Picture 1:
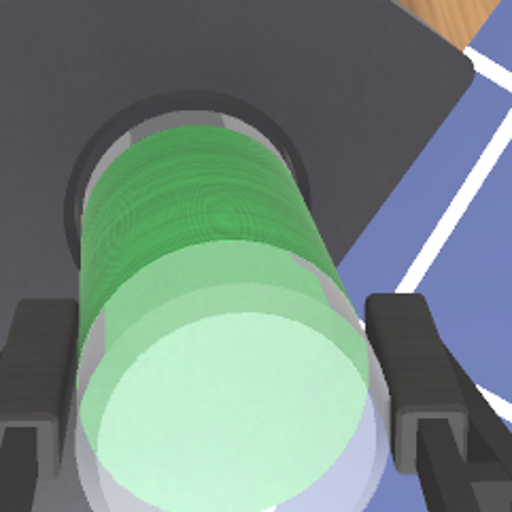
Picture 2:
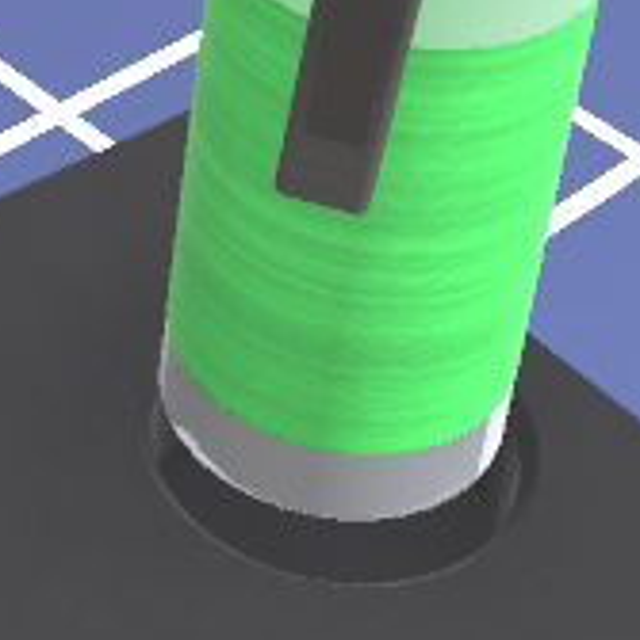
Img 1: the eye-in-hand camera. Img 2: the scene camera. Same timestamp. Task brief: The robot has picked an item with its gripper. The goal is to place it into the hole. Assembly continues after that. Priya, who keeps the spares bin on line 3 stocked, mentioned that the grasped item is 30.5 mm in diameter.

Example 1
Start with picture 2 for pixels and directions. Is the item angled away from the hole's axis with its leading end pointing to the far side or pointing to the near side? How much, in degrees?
0°

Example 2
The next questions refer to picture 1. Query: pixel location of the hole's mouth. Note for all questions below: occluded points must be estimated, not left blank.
x=188, y=210

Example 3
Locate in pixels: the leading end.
x=189, y=209

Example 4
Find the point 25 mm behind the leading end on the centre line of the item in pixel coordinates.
x=204, y=280

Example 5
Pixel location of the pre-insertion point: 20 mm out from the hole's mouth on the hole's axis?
x=199, y=263

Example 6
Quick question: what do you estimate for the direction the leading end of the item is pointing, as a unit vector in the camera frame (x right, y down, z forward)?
[-0.13, -0.13, 0.98]

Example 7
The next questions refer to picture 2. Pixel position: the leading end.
x=329, y=405

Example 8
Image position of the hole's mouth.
x=336, y=428

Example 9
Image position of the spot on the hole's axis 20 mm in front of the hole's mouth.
x=366, y=258

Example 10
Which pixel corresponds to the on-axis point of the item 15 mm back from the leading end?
x=350, y=277

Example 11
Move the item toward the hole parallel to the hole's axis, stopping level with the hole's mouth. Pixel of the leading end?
x=325, y=426

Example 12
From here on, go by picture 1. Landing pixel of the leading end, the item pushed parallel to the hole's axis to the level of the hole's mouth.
x=188, y=203
